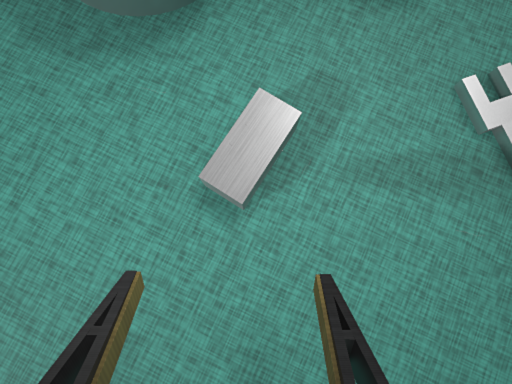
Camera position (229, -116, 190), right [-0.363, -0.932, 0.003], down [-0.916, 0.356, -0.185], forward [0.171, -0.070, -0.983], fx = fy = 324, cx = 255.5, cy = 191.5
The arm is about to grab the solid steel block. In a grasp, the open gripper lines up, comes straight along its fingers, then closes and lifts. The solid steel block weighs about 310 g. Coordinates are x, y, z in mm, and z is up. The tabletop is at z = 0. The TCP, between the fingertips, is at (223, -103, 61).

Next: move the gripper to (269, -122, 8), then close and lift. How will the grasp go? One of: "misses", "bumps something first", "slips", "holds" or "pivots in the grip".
holds

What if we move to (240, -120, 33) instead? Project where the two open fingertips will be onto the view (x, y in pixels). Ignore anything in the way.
(186, 226) and (322, 228)

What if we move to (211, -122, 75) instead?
(193, 296) and (387, 299)

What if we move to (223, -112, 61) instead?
(166, 269) and (336, 272)

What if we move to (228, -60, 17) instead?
(88, 294) and (217, 297)
